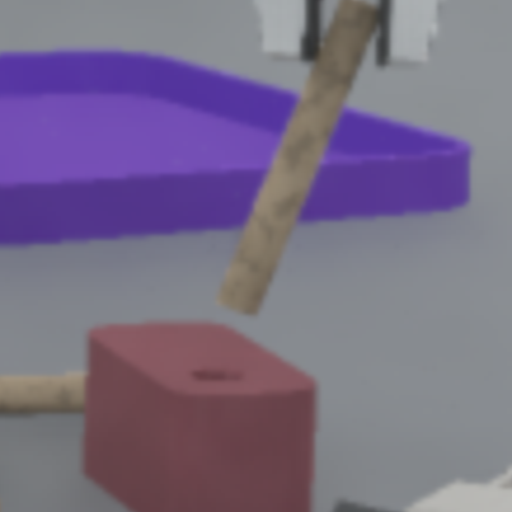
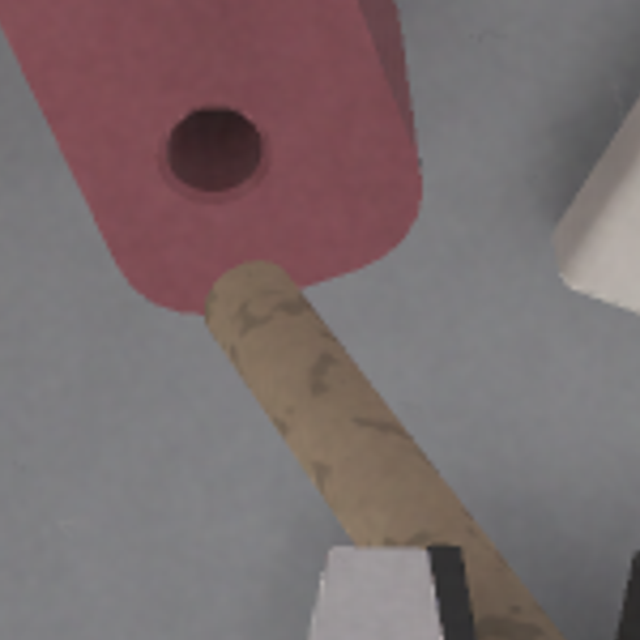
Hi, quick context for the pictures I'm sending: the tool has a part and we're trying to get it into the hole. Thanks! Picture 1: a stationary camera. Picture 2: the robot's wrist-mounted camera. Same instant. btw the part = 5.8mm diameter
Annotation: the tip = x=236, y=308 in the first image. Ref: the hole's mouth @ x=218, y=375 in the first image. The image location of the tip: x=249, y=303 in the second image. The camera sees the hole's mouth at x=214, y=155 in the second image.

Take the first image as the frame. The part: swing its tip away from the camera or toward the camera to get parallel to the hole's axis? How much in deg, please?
Away, 3°
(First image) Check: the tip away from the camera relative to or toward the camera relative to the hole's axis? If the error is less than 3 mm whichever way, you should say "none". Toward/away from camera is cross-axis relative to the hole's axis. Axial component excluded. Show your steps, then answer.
The first image: tip at x=236, y=308, hole at x=218, y=375
The second image: tip at x=249, y=303, hole at x=214, y=155
Let g be the gap along the axis, d the offset away from the first image's camera, and s the offset to the right in the first image
s ≈ 2.0 mm
In the first image it looks 9.0 mm out along the axis: 0.97 g + 0.23 d = 9.0
In the second image it looks 8.9 mm out along the axis: 0.52 g - 0.86 d - 0.01 s = 8.9
Solving: g = 10.3 mm, d = -4.2 mm
=> Toward
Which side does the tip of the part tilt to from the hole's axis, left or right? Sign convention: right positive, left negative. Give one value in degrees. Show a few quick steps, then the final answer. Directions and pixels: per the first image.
Tip at x=236, y=308
30 mm back along its center line: x=321, y=101
If it were straight, that would be at x=246, y=87
The difference has a component of 76.5 px right
At about 7.78 px/mm, that's 76.5 / 7.78 = 9.8 mm
Its rear end leans asin(9.8 / 30) = 19° that way, so its tip points left
=> -19
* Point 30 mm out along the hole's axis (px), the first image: x=227, y=156
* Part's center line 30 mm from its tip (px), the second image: x=453, y=587
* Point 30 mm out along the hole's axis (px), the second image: x=218, y=450
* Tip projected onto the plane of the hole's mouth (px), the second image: x=246, y=212
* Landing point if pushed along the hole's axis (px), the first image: x=232, y=382
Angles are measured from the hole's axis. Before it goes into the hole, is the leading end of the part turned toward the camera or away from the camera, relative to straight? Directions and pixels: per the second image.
away
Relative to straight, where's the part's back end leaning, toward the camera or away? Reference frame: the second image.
It's leaning toward the camera.
